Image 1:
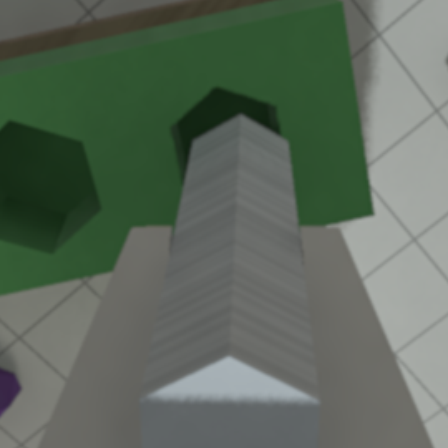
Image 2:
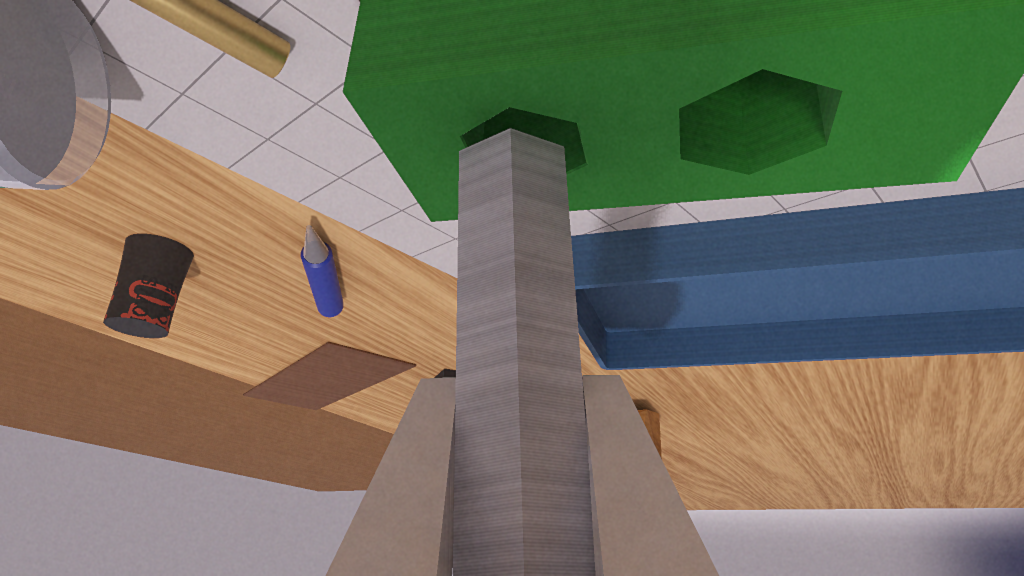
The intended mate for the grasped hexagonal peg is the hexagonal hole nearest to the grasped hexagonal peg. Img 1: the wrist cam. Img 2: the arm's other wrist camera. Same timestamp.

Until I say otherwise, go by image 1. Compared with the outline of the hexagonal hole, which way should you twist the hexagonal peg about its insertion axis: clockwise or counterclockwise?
Twist it counterclockwise.
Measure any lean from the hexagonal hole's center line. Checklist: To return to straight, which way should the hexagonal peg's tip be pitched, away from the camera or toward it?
The tip should be pitched 3° away from the camera.
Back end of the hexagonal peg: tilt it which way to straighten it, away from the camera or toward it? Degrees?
Toward the camera, 3°
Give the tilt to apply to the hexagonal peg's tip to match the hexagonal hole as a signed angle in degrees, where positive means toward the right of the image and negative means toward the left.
-5°
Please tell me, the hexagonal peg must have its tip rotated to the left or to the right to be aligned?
To the left.
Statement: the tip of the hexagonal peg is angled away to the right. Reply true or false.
true
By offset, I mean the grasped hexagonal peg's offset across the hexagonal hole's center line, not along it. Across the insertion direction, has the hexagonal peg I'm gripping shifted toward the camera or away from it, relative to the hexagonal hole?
It has shifted away from the camera.
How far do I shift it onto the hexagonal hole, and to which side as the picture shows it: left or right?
1.5 mm to the left
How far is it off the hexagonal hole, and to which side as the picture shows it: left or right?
1.5 mm to the right
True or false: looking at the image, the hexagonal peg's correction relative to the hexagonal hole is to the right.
False
